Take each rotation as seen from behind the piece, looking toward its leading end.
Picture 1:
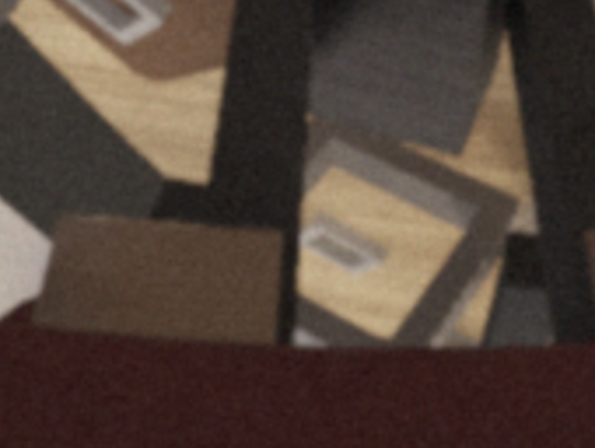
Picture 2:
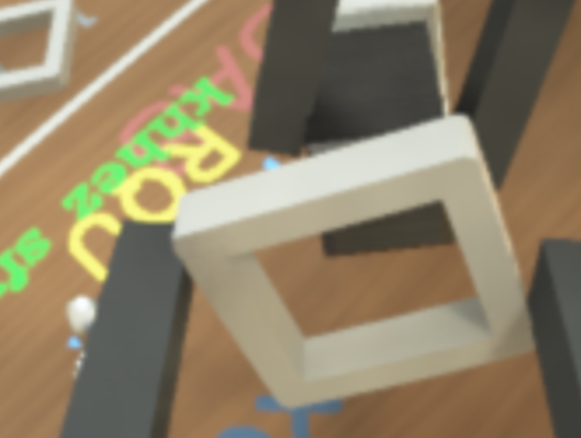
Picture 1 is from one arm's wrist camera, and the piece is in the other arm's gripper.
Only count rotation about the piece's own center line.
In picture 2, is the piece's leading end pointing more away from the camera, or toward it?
away
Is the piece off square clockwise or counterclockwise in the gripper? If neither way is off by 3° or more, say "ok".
counterclockwise
